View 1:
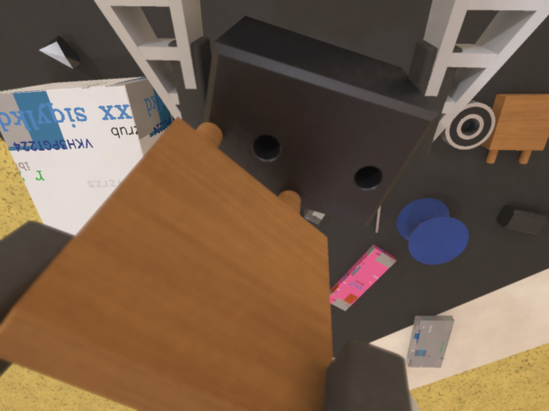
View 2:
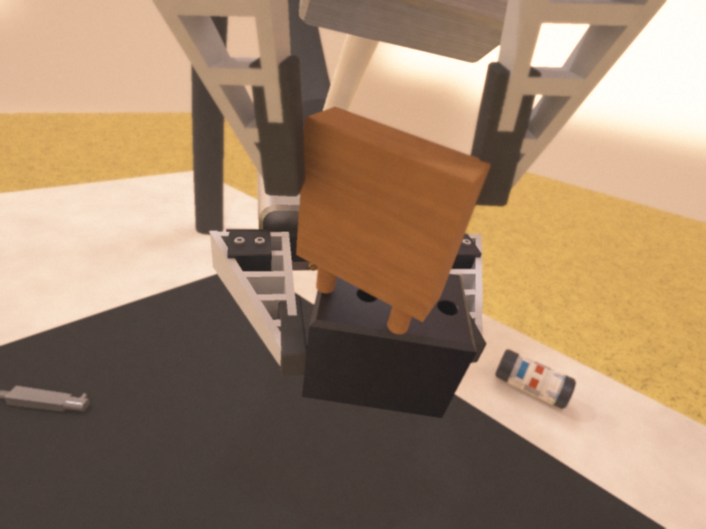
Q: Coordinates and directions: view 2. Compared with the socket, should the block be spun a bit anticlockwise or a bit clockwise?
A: anticlockwise

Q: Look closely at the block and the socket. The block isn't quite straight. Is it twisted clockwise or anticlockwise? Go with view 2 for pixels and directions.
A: clockwise

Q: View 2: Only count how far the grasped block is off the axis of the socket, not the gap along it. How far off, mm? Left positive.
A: 14.1 mm

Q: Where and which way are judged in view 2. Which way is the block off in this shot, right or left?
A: It's off to the left.

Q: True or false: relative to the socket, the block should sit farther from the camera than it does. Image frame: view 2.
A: True

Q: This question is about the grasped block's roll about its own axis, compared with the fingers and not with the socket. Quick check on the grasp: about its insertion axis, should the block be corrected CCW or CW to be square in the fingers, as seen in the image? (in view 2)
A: CCW

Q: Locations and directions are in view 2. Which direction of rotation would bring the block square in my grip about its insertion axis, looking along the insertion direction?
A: Counterclockwise

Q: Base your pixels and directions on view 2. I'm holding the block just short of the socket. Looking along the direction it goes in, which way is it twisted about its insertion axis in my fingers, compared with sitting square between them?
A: Clockwise
